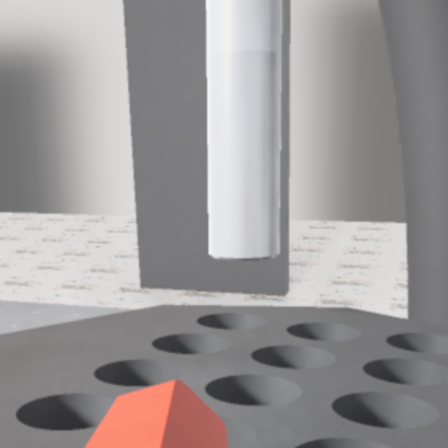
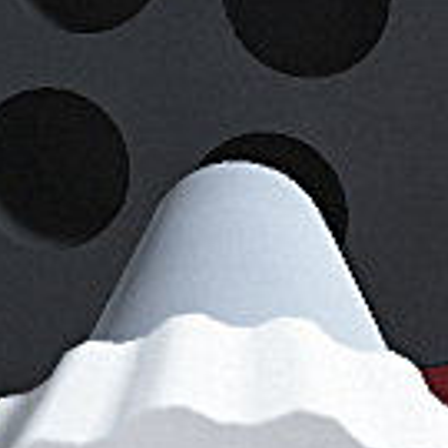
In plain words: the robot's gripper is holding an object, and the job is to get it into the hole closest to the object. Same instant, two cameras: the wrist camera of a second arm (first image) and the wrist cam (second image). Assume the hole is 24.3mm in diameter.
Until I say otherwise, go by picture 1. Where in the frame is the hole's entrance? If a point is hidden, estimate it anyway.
[231, 321]

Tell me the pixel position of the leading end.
[244, 255]

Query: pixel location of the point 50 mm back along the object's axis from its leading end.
[244, 102]

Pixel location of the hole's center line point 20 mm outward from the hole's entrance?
[232, 263]

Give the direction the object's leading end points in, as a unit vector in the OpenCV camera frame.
[0.01, 0.97, 0.23]

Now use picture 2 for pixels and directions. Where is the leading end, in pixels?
[237, 254]

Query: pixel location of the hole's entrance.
[265, 216]

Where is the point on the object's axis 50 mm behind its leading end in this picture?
[237, 348]

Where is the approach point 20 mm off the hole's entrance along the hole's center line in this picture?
[265, 236]

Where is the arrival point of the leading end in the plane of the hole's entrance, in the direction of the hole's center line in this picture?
[240, 230]

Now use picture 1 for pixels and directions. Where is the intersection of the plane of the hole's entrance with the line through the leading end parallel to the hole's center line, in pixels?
[242, 320]

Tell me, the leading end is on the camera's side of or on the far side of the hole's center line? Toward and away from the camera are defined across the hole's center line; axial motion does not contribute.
far side

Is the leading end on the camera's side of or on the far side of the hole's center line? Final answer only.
far side

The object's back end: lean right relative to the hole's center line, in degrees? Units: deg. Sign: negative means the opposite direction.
-1.1

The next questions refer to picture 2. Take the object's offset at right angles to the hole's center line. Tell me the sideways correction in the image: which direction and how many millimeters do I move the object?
Right, 3.5 mm

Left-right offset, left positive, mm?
3.5 mm

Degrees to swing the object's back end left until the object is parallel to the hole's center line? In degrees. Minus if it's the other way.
+1.2
